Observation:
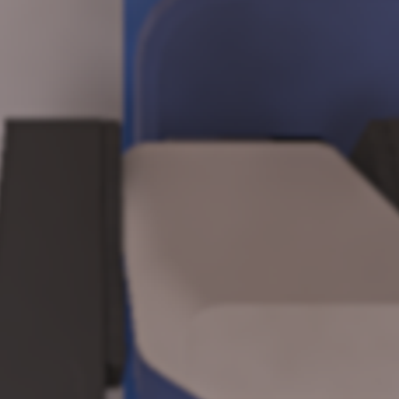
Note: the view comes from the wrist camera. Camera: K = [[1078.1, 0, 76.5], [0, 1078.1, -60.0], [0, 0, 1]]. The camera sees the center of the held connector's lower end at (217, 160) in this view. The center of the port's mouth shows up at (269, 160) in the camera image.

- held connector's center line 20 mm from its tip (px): (250, 221)
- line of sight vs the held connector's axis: 16 deg
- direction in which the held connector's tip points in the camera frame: [0.00, -0.04, 1.00]
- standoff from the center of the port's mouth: 2.2 mm
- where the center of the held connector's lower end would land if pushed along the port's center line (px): (215, 154)
